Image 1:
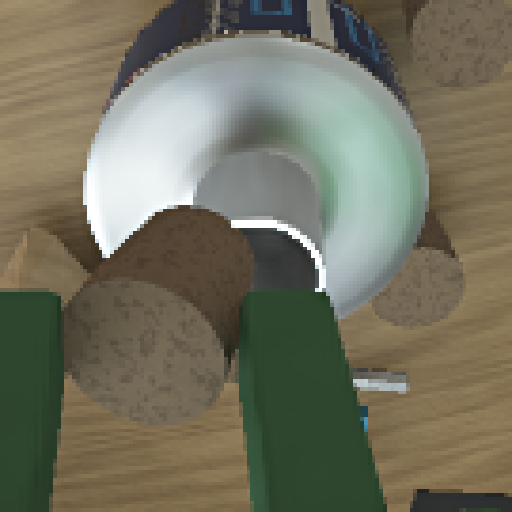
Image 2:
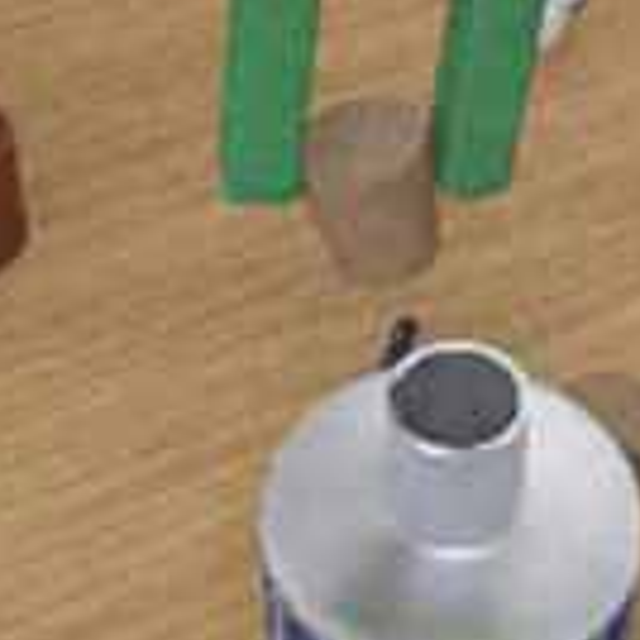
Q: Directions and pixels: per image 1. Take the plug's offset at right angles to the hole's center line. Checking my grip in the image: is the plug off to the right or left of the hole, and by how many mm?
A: Left, 10.5 mm

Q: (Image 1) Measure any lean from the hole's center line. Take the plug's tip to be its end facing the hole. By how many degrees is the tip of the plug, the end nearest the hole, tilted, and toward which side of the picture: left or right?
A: 12° to the right

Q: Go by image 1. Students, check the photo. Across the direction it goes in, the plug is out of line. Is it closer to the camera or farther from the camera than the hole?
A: Closer

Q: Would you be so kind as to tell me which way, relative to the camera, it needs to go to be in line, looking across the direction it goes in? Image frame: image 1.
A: Away from the camera

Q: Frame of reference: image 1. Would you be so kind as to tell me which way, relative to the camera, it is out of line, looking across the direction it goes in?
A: Toward the camera
